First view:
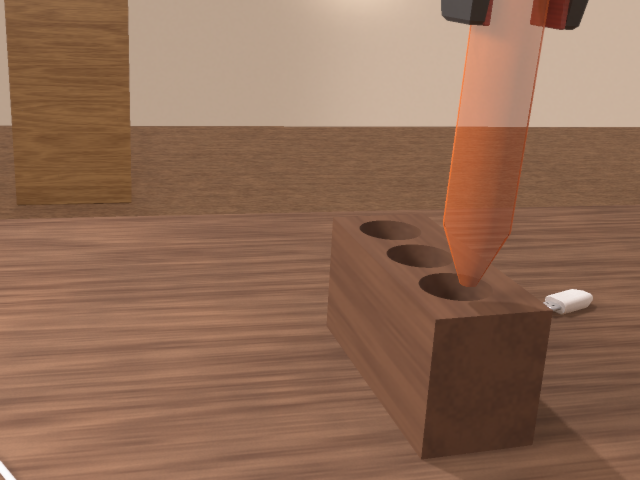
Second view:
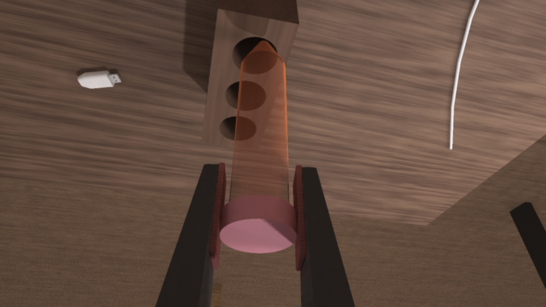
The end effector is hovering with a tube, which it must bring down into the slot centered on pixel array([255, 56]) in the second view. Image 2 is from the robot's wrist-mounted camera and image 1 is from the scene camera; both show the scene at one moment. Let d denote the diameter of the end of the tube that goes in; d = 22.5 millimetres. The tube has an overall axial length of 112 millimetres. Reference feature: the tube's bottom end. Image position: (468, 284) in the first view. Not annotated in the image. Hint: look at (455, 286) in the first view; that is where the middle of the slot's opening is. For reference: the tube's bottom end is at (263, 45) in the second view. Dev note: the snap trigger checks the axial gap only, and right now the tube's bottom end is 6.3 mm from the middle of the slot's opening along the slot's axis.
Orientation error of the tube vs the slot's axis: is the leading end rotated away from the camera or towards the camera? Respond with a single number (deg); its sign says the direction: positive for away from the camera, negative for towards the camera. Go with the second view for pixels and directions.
1
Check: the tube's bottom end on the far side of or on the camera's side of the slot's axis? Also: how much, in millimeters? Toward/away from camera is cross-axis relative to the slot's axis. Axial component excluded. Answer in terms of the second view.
Camera's side, 12 mm
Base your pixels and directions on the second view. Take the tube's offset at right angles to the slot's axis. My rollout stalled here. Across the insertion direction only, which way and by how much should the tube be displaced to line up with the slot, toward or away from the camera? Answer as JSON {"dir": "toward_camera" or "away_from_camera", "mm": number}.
{"dir": "away_from_camera", "mm": 12}
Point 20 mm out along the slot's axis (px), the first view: (461, 233)
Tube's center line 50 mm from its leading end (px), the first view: (489, 139)
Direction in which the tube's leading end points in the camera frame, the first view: [-0.09, 0.95, 0.31]
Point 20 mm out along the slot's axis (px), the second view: (255, 79)
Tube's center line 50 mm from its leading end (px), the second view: (261, 111)
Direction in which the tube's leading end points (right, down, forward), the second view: [0.00, -0.78, 0.62]
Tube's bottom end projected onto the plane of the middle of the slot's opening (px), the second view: (263, 38)
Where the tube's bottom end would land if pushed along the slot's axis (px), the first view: (466, 301)
